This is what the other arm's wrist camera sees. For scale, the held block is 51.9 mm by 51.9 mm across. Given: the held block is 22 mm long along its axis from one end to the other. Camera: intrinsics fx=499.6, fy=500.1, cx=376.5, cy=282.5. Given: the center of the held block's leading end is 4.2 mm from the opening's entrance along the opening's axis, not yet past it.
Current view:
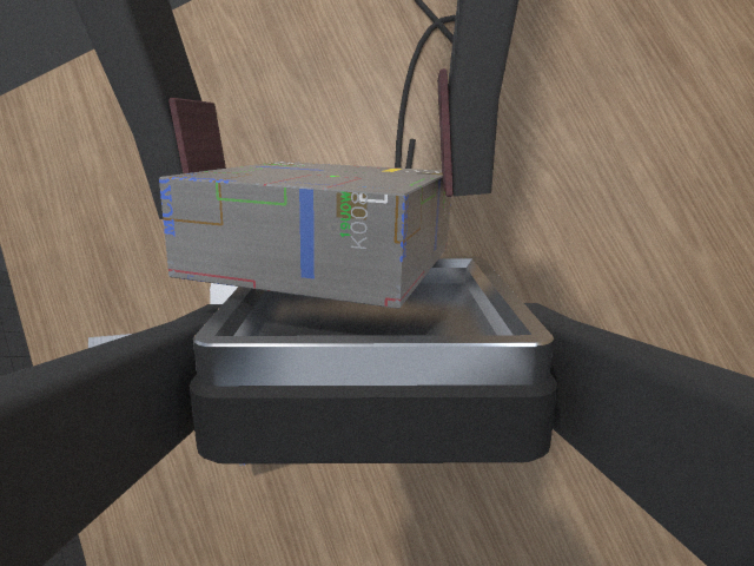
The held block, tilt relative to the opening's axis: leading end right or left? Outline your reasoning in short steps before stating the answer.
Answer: Leading end at (326,261)
20 mm back along its center line: (326,180)
If it were straight, that would be at (324,179)
The difference has a component of 2.4 px right
At about 4.21 px/mm, that's 2.4 / 4.21 = 0.6 mm
Its back end leans asin(0.6 / 20) = 2° that way, so its leading end points left
Final answer: left
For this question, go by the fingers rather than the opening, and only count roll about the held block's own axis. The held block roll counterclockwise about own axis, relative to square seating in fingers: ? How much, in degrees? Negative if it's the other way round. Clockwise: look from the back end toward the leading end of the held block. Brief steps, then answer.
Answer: Across its leading end, its midline runs from (235,250) to (428,273)
Square in the fingers, that would run from (225,255) to (430,266)
So it's rolled about 12° clockwise
Final answer: -12
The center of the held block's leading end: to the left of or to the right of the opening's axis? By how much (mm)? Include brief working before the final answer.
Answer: Leading end at (326,261), opening at (373,288)
Gap along the axis ≈ 4.2 mm
Pushed straight in, it lands at (326,277)
Its miss has a component of 46.5 px left
Scale that way ≈ 4.11 px/mm
Offset = 46.5 / 4.11 = 11.3 mm
Final answer: left, 11.3 mm
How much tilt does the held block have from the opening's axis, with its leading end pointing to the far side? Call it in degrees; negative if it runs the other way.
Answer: 1
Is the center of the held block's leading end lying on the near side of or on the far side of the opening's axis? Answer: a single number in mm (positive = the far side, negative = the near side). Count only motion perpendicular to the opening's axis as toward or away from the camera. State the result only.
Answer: 10.1
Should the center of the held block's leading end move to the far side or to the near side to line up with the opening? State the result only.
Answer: near side
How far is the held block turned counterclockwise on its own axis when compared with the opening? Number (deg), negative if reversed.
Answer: -18
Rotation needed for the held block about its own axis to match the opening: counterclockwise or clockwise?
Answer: counterclockwise
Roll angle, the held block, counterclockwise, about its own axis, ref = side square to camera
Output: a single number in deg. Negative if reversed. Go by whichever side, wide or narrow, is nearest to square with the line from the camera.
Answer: -23
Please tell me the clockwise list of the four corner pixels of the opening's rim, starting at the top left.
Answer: (280,260), (466,260), (518,330), (228,331)
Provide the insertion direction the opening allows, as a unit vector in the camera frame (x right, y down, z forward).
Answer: [0.00, 0.96, 0.29]
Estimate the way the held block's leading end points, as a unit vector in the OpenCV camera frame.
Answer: [-0.03, 0.95, 0.31]
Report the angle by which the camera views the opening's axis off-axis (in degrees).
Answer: 73°
